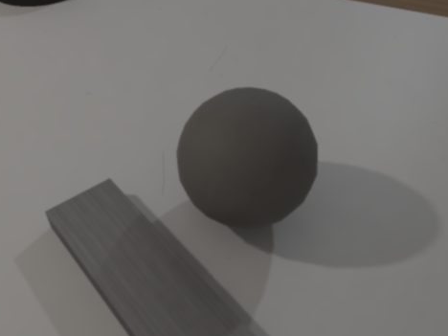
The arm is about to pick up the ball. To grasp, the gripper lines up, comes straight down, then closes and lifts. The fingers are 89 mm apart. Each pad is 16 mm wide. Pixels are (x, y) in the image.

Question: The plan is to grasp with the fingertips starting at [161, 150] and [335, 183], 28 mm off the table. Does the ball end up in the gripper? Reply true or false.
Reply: true
